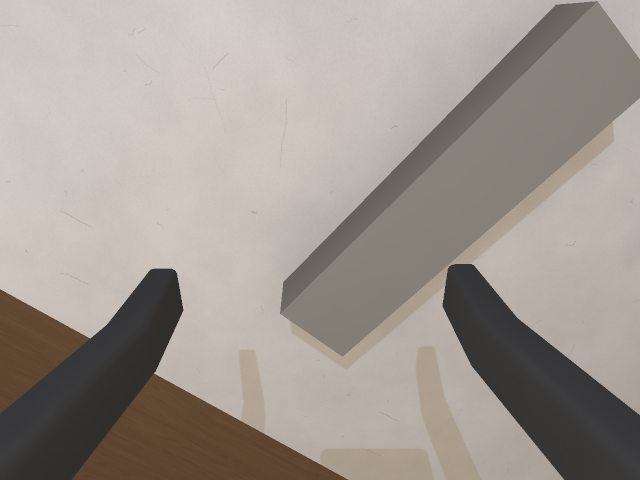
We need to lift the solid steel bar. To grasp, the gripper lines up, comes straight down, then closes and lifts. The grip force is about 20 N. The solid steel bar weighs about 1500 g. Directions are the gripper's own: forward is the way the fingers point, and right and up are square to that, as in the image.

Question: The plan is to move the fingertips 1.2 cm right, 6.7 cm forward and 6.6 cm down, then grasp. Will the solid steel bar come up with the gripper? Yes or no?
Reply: No

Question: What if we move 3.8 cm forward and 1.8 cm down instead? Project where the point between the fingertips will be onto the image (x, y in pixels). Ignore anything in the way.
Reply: (313, 275)

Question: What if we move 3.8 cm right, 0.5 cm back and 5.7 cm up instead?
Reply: (473, 92)

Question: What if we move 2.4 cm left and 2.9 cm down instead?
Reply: (240, 365)

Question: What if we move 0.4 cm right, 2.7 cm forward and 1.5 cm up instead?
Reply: (322, 208)

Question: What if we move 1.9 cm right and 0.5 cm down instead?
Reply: (374, 302)

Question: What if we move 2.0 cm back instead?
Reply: (313, 331)

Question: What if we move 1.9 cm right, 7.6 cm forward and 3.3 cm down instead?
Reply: (351, 260)

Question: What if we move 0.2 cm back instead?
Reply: (311, 292)
